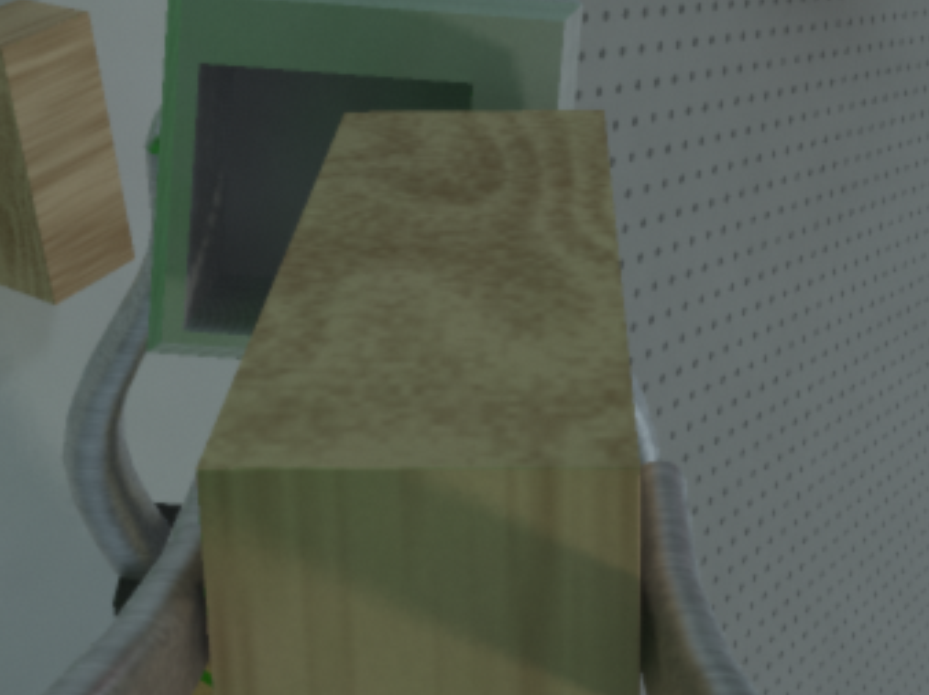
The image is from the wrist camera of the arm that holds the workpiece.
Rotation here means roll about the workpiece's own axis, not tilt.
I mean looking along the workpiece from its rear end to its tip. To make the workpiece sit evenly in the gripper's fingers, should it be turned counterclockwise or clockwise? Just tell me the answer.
Clockwise
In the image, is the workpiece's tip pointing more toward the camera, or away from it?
Away
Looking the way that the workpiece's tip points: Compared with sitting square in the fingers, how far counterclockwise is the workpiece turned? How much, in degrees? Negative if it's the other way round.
3
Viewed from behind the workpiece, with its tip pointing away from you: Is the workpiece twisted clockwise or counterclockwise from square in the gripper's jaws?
Counterclockwise
